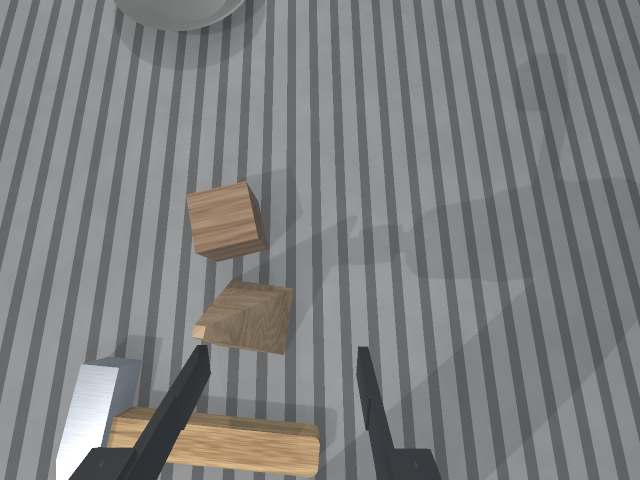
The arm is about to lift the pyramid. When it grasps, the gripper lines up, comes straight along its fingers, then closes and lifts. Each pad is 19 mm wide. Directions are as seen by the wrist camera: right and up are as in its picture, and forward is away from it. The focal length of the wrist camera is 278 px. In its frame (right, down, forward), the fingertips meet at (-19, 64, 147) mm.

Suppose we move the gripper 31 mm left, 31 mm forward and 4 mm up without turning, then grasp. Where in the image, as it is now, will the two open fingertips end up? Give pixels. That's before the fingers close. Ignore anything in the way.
(180, 331) and (302, 332)

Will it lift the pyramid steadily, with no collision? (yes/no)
yes

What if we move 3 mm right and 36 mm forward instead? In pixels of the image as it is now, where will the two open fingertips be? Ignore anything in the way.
(236, 335) and (354, 336)

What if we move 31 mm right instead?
(268, 359) and (415, 360)
